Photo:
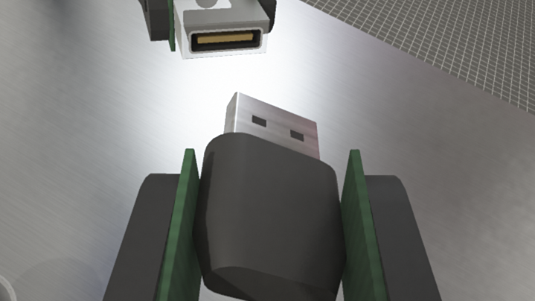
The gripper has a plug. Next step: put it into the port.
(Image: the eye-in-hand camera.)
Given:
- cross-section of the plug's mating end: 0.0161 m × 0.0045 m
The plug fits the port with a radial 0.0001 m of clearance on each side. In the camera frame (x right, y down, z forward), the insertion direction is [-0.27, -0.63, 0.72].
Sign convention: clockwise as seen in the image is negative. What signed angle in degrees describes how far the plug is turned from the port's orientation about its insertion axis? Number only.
-21
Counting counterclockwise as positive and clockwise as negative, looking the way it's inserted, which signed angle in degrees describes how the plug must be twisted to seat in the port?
21°
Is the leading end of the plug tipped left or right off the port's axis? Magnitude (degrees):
right, 17°
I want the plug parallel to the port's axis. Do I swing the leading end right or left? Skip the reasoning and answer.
left
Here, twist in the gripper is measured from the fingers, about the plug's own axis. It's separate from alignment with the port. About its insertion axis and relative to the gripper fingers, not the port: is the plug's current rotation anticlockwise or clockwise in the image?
clockwise
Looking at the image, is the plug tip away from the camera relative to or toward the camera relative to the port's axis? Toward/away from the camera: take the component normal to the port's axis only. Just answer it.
toward
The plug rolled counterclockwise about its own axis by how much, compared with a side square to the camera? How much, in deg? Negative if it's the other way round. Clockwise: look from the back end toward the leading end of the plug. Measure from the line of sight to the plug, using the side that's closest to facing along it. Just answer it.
-28
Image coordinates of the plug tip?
(272, 114)
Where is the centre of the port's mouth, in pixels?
(226, 40)
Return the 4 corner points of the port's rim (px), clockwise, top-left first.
(190, 33), (261, 28), (259, 47), (191, 52)
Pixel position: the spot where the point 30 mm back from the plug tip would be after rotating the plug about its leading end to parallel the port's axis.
(341, 257)
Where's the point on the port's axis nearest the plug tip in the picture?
(264, 124)
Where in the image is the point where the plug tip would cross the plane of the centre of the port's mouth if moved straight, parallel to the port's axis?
(232, 32)
